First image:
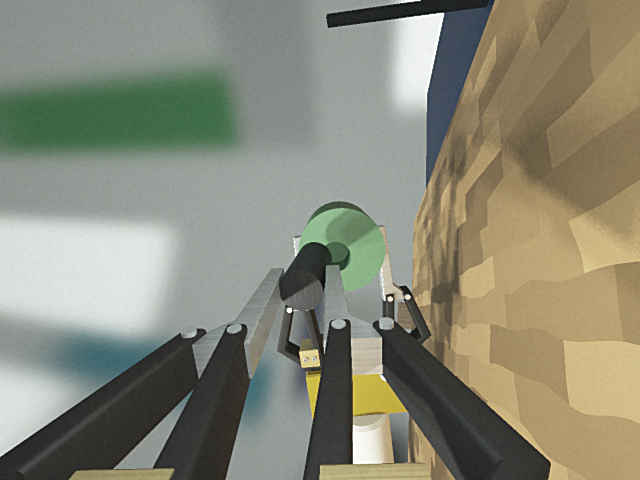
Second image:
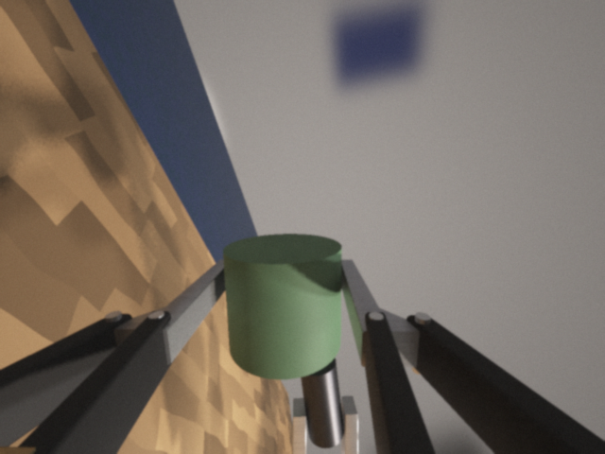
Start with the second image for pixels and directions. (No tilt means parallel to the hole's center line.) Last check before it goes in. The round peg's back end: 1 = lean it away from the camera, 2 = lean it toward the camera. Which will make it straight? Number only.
1
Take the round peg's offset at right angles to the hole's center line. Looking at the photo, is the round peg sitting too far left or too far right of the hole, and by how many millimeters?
Too far right, 14 mm
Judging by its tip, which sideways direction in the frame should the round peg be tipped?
Right
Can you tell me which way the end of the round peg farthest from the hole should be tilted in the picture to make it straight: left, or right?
Left
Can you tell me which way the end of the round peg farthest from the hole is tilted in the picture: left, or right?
Right
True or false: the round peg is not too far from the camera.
False
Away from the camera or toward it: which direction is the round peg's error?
Away from the camera.
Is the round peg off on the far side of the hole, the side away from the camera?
Yes
